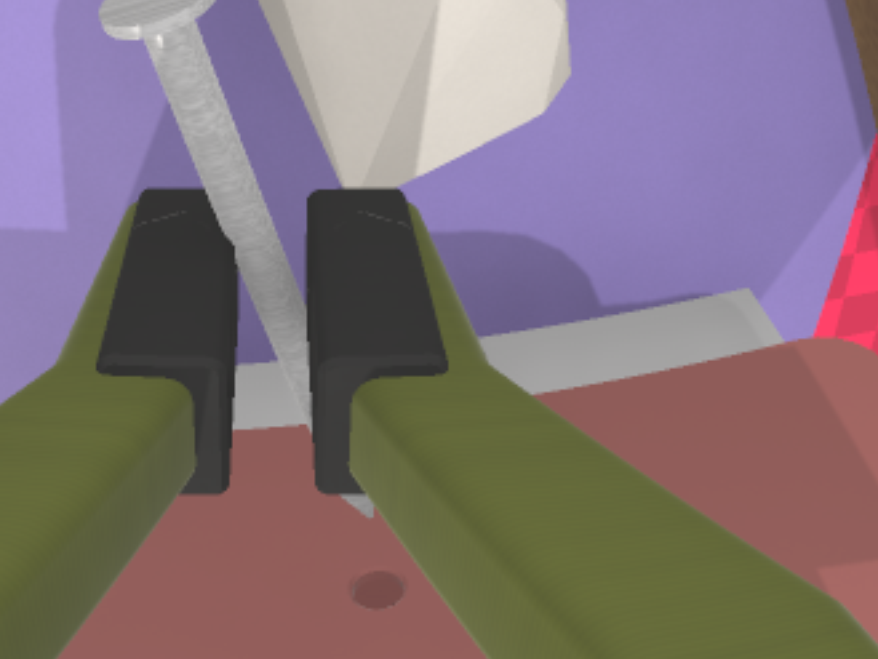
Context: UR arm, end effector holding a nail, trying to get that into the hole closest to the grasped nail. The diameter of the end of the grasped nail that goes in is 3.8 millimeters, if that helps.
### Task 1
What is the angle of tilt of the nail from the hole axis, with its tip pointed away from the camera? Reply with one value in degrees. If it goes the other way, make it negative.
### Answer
7

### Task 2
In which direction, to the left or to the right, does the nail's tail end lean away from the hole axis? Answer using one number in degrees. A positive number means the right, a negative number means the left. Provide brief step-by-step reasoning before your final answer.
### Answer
Tip at [370, 516]
50 mm back along its center line: [208, 128]
If it were straight, that would be at [322, 70]
The difference has a component of 117.0 px to the left
At about 13.37 px/mm, that's 117.0 / 13.37 = 8.8 mm
Its tail end leans asin(8.8 / 50) = 10° that way, so its tip points to the right
Final answer: -10

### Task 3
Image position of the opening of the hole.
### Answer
[377, 587]

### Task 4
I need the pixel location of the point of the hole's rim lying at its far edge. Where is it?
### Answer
[375, 568]

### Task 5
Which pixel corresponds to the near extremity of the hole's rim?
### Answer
[379, 606]

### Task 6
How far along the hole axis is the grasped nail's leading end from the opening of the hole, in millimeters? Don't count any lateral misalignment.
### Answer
11.0 mm

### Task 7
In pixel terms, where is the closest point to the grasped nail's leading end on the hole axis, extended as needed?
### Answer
[371, 522]

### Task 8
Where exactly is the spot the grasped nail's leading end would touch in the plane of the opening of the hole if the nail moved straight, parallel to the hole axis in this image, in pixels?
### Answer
[377, 581]
